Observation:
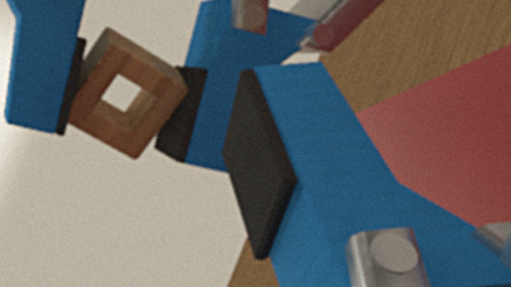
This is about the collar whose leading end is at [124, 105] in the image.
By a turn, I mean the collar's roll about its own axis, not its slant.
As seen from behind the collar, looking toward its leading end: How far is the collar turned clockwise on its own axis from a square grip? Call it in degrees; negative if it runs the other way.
-17
